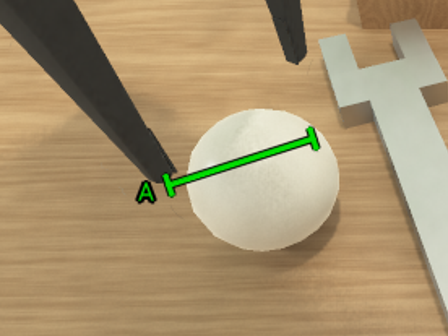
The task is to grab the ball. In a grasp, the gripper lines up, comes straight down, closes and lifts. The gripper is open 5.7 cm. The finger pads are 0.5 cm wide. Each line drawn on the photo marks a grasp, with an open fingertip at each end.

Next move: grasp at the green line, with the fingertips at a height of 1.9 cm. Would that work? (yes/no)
no
